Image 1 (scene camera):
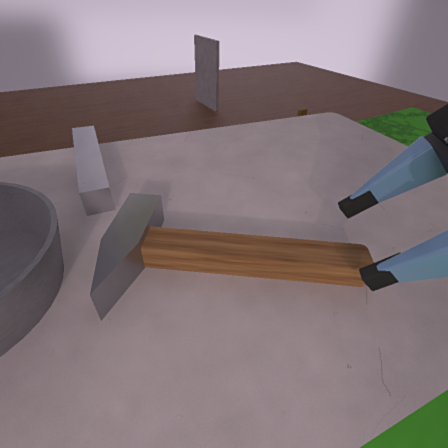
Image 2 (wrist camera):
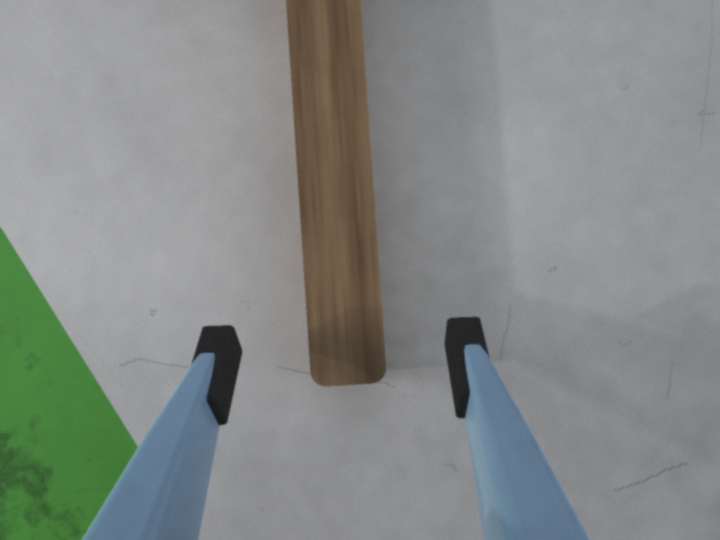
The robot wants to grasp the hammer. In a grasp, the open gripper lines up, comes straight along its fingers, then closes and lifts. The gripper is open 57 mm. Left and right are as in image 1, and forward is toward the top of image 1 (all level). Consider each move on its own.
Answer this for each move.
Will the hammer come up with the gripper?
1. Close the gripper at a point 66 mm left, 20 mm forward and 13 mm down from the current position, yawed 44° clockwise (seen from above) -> No.
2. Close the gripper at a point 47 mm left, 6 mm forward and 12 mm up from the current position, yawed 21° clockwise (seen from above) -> No.
